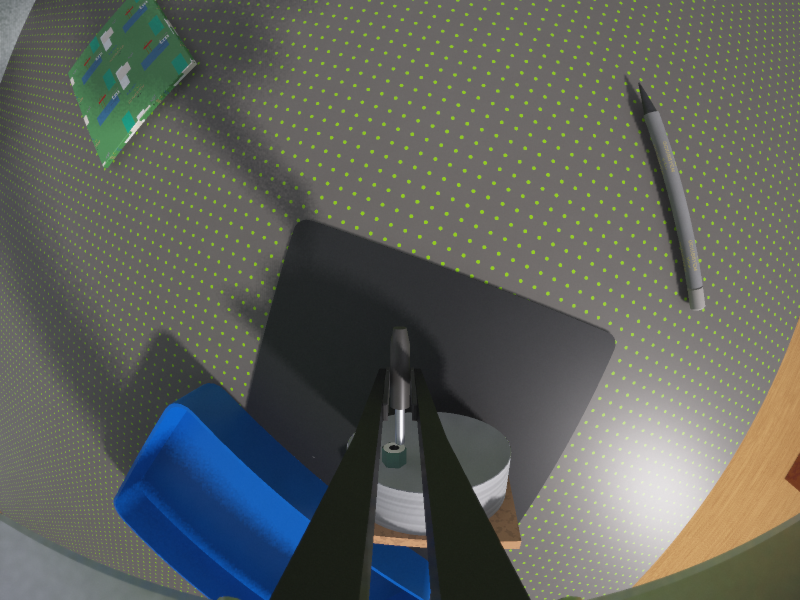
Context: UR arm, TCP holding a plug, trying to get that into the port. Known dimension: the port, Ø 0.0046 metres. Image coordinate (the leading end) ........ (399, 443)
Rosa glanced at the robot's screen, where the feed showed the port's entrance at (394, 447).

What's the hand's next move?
Shift the plug 2.5 mm left and 2.9 mm away from the camera. Then guide it straight in.
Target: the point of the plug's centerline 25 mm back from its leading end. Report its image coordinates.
(399, 390)
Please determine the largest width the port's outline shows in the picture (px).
11 px
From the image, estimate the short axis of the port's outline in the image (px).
5 px
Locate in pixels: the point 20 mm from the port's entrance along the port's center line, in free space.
(393, 406)
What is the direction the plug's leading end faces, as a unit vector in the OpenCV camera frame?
[0.00, 0.99, 0.17]
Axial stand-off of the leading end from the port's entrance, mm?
3.7 mm
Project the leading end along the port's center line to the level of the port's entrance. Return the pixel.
(400, 450)
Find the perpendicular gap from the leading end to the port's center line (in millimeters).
3.8 mm
